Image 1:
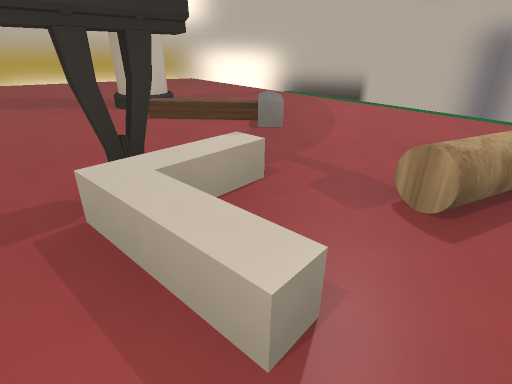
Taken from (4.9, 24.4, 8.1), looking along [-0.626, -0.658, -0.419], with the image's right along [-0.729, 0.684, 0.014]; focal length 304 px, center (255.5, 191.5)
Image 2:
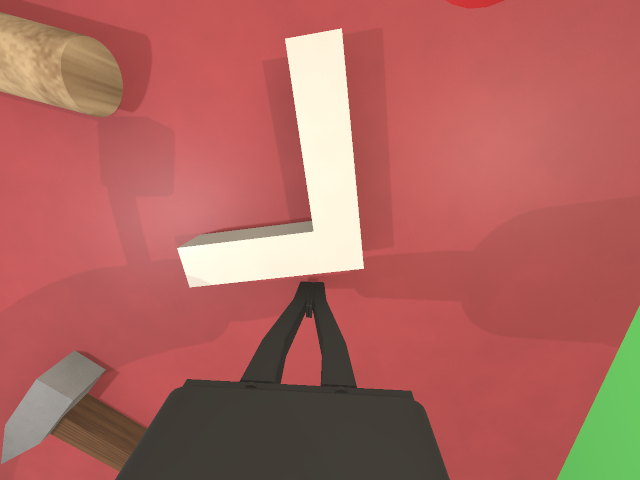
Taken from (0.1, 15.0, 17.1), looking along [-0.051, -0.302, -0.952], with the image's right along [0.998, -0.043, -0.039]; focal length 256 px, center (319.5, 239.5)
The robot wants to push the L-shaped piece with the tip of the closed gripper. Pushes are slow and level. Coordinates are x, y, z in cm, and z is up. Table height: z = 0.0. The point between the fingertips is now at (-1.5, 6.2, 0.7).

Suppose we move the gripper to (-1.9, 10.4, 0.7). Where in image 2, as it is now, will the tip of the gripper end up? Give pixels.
(302, 232)

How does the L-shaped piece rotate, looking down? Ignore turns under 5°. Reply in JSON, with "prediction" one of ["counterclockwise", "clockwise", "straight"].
{"prediction": "straight"}

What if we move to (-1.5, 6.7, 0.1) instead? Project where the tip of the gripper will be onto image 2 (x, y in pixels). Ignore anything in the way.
(312, 277)

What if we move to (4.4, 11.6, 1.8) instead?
(404, 214)

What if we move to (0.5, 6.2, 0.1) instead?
(340, 283)

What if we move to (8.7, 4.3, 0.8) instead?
(454, 308)

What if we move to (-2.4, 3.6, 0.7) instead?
(302, 318)
